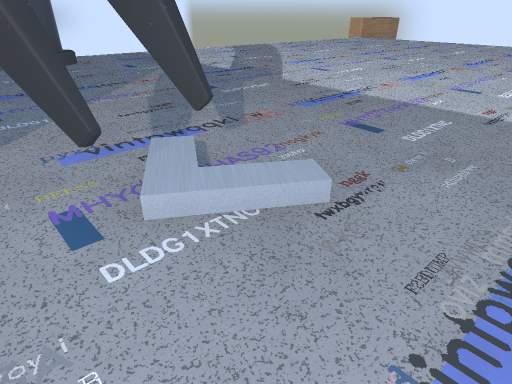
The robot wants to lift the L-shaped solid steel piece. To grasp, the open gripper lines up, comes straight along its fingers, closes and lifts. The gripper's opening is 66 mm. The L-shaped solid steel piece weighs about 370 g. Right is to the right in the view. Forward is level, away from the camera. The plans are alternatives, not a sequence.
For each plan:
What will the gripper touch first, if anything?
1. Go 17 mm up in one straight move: Nothing
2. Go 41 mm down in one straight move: The L-shaped solid steel piece
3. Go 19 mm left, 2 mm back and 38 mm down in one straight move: The L-shaped solid steel piece
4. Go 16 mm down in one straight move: Nothing
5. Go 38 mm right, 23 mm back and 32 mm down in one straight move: The L-shaped solid steel piece
